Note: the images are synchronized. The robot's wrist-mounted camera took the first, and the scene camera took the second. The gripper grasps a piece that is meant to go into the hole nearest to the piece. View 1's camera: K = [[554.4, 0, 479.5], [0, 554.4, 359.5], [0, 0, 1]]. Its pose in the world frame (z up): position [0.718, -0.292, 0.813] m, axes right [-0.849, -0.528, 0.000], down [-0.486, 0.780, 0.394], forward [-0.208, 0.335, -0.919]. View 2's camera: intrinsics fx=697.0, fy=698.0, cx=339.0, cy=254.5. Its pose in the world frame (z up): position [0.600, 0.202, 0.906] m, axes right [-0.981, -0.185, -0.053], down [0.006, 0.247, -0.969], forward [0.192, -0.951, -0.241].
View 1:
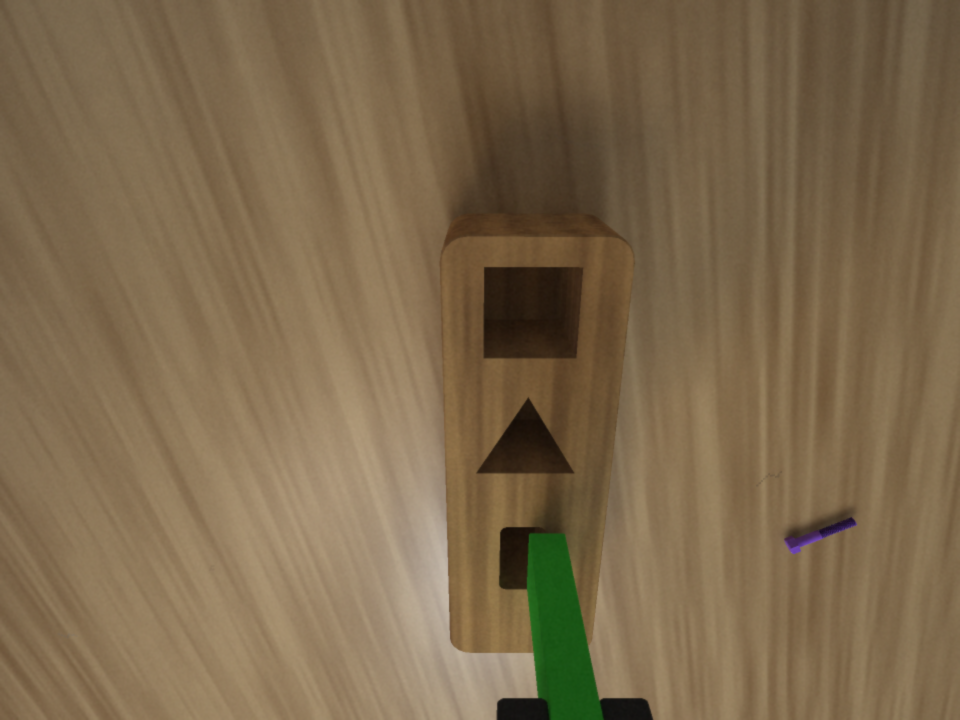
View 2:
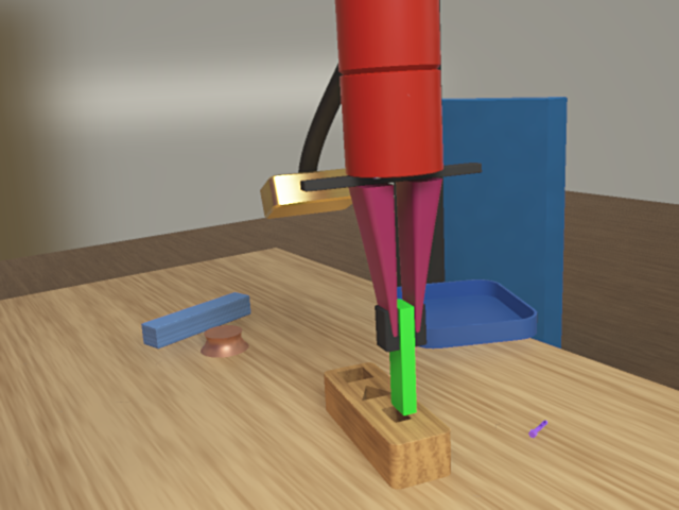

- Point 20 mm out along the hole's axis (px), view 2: (395, 385)
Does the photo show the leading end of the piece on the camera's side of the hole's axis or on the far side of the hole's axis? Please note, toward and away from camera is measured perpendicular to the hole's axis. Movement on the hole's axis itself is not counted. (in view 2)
Far side
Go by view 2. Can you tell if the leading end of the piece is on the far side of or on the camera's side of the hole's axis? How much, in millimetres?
3.7 mm to the far side
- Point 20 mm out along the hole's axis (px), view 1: (527, 620)
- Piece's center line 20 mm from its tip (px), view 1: (554, 624)
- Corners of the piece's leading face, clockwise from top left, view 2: (390, 403), (403, 400), (417, 412), (403, 415)
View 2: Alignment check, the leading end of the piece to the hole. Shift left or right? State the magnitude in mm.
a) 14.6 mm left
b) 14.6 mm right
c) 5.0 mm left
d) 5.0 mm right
c
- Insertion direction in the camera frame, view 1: [0.00, -0.39, 0.92]
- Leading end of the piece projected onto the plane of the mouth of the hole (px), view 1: (544, 555)
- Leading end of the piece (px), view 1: (545, 561)
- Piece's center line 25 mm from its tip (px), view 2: (402, 372)
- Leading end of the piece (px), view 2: (403, 408)
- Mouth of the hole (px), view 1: (521, 559)
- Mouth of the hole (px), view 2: (396, 413)
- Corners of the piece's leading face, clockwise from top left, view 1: (529, 533), (565, 533), (561, 588), (526, 588)
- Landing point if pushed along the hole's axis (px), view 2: (403, 411)
